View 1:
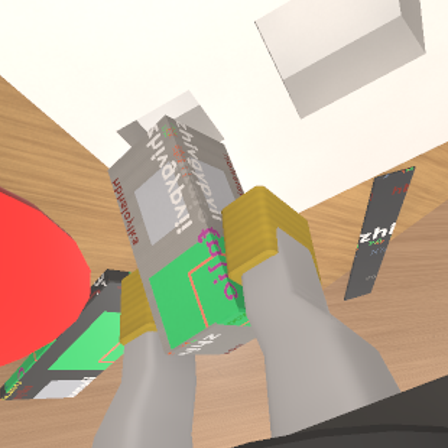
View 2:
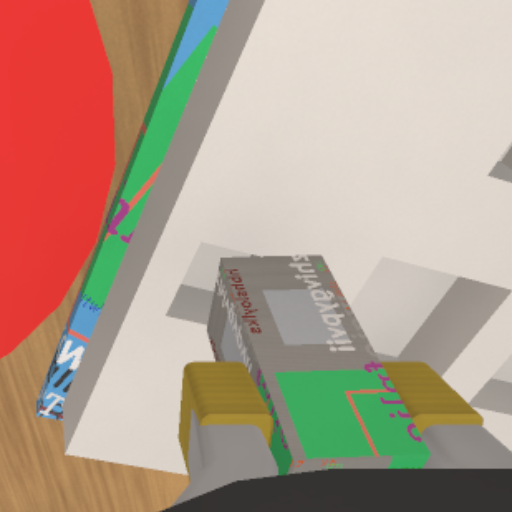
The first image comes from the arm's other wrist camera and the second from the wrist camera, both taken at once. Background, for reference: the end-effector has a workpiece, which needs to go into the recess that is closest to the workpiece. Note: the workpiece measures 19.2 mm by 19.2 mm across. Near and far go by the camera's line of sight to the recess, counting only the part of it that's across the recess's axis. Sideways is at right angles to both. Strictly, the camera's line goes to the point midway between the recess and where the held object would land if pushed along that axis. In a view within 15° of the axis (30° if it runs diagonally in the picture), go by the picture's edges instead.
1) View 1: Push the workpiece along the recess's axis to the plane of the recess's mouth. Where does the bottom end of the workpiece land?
(154, 113)
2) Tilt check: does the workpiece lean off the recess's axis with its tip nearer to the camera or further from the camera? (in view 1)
Nearer
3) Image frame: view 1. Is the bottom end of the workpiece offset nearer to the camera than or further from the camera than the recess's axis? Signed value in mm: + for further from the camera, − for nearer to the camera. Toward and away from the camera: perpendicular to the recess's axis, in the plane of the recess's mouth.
-8.6
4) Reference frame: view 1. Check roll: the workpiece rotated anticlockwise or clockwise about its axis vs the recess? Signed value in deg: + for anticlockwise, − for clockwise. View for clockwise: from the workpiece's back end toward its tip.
+17
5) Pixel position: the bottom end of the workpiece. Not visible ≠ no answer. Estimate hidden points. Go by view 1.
(166, 155)
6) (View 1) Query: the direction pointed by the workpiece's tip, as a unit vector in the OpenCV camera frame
[-0.34, -0.88, 0.34]
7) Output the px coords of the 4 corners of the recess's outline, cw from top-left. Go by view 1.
(115, 131), (188, 89), (224, 139), (159, 174)
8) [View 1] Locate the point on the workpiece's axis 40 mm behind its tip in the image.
(224, 313)
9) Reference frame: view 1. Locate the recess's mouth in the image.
(173, 135)
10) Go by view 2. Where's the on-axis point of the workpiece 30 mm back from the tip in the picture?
(310, 415)
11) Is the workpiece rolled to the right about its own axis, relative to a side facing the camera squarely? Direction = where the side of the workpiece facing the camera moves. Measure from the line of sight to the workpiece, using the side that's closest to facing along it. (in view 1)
No
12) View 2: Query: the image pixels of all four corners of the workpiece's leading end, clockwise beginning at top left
(222, 257), (318, 255), (296, 324), (208, 327)
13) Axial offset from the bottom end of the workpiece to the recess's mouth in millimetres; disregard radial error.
13.1 mm
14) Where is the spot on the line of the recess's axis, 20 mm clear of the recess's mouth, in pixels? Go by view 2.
(249, 349)
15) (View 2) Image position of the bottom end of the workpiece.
(260, 292)
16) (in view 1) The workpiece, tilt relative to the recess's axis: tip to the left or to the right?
Left
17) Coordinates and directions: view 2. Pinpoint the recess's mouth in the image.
(224, 290)
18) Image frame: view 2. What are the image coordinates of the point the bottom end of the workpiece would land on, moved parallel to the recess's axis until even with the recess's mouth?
(243, 257)
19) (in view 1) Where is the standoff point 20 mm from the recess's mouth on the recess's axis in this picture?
(191, 198)
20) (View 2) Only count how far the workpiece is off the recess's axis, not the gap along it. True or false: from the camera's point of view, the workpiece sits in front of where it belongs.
True
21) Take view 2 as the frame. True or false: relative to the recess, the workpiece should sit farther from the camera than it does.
True
